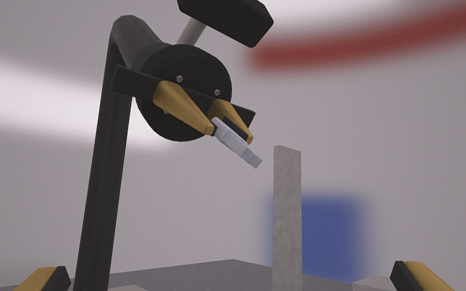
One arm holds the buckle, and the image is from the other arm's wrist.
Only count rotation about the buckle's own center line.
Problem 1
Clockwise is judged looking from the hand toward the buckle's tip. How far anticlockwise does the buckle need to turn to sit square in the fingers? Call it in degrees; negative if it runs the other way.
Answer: -19.0

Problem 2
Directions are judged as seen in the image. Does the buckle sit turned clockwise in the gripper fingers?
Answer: Yes

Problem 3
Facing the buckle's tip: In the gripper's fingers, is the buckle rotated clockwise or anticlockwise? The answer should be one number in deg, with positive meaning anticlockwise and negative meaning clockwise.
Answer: -19.0

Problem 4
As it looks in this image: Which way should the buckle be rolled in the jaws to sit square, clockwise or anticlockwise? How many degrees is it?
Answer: 19.0° anticlockwise
